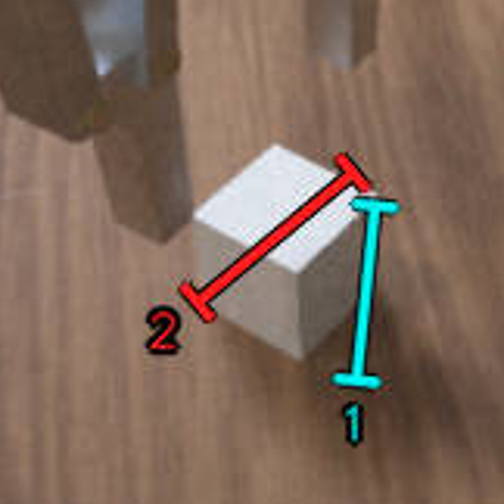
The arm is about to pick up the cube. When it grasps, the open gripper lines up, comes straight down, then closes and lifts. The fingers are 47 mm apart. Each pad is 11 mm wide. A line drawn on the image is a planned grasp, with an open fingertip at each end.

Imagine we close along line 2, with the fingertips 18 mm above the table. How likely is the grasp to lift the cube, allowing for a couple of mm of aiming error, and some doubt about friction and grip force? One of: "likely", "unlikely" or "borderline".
likely
